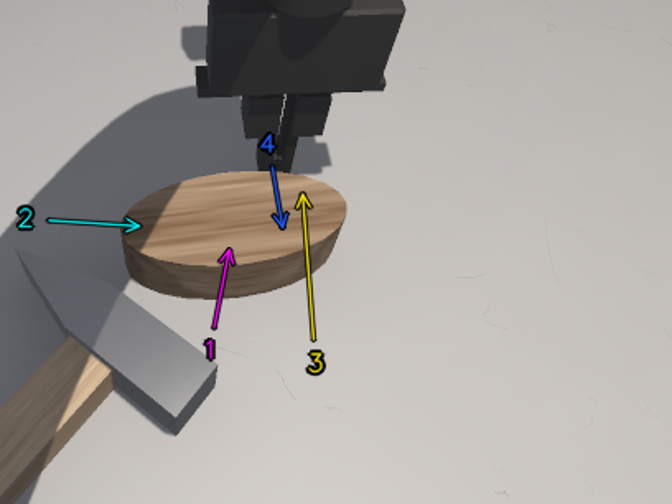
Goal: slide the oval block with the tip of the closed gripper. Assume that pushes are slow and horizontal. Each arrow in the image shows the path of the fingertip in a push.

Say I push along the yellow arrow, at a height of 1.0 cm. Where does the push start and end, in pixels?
From [313, 340] to [302, 194]

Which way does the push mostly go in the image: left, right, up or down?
up

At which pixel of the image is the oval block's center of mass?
[232, 235]

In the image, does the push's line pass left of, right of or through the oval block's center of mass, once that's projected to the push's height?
Right of it

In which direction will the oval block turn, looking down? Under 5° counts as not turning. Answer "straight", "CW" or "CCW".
CCW
